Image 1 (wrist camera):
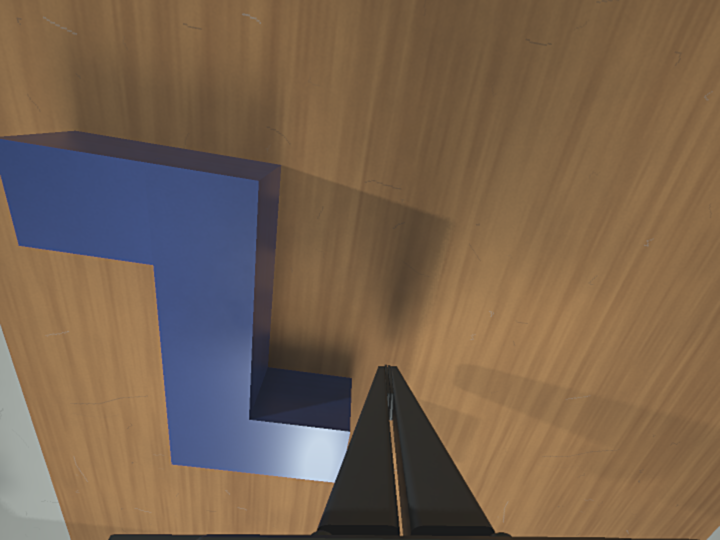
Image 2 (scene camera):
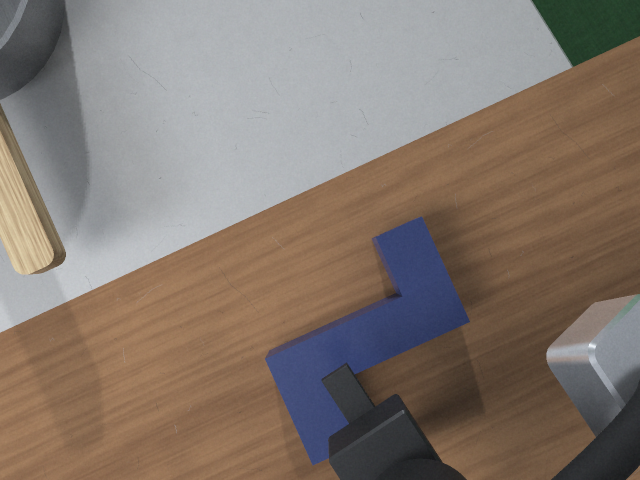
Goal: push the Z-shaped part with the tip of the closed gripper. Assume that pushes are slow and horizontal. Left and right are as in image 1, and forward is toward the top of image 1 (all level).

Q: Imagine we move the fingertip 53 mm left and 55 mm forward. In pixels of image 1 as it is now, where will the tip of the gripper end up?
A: [214, 233]

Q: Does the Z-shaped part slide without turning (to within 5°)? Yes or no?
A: No

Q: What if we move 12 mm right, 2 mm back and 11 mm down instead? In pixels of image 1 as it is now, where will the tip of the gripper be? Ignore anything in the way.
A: [415, 360]
